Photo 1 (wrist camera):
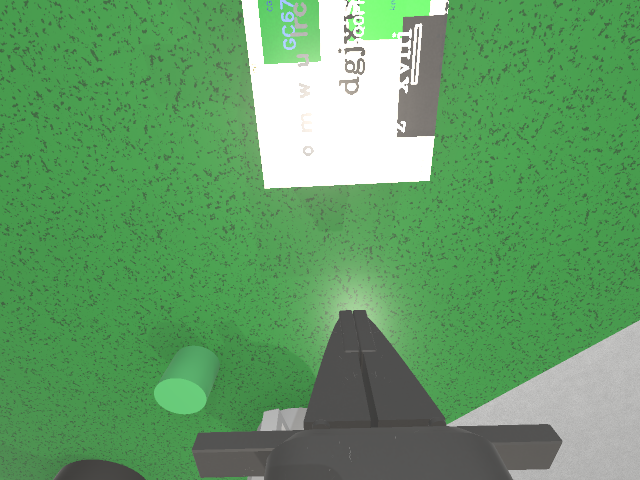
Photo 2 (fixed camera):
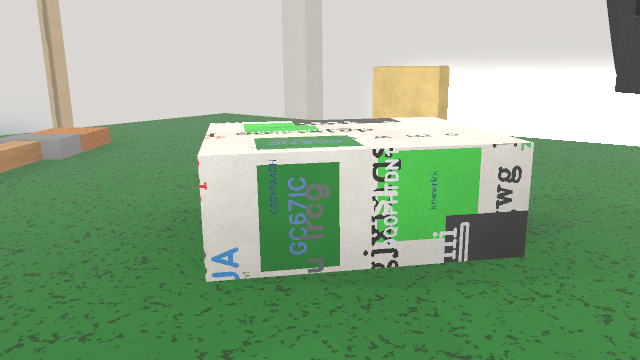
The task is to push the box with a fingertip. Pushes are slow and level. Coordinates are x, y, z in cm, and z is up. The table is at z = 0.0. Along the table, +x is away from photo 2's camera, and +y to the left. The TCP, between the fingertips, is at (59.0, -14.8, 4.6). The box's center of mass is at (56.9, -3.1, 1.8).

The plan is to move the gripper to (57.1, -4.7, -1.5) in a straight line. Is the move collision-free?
No.
